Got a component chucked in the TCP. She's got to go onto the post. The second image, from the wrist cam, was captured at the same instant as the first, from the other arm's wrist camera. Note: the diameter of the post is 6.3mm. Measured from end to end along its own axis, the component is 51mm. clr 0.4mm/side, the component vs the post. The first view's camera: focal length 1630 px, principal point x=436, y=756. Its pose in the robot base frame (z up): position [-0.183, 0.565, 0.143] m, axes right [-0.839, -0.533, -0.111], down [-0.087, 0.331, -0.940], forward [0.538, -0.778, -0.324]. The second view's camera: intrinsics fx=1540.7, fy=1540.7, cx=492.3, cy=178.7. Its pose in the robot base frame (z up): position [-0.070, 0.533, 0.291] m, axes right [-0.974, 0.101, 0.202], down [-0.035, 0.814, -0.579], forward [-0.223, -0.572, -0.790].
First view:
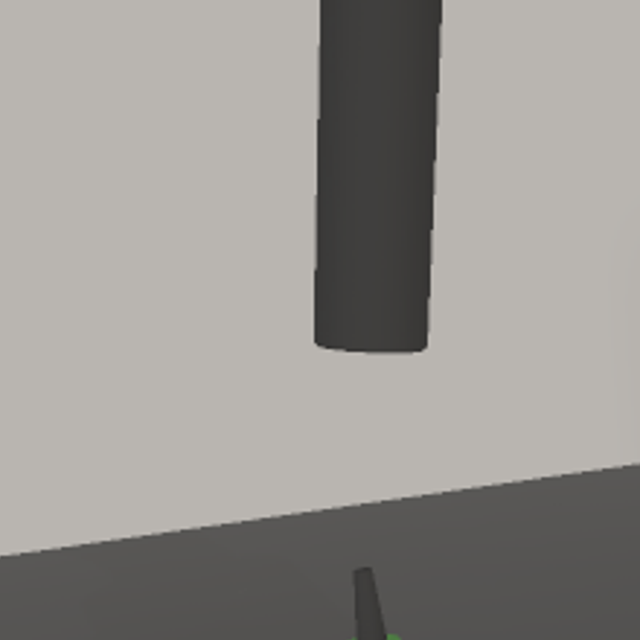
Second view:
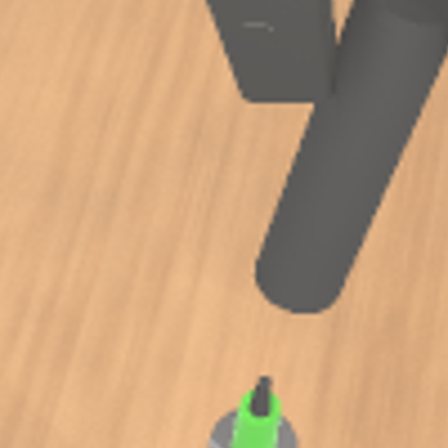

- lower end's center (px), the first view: x=370, y=347
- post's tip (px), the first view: x=362, y=569
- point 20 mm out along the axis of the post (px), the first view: x=336, y=367
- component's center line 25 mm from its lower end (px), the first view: x=379, y=68
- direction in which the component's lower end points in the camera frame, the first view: [-0.05, 0.94, 0.34]
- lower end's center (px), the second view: x=298, y=278
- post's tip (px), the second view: x=264, y=381
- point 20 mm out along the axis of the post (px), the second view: x=278, y=304
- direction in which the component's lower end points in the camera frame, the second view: [-0.33, 0.63, 0.71]
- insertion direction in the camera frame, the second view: [-0.20, 0.58, 0.79]
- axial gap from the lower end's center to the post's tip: 2.15 cm
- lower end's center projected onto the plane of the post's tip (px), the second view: x=281, y=363
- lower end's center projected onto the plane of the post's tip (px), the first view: x=396, y=563
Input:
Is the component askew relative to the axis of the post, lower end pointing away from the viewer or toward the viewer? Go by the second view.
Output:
toward
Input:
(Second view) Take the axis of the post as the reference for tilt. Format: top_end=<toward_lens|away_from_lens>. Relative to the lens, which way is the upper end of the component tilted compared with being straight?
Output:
top_end=away_from_lens
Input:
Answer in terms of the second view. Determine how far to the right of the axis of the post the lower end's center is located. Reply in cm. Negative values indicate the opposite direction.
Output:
0.17
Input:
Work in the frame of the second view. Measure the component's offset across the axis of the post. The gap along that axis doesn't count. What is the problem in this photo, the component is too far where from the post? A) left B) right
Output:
B
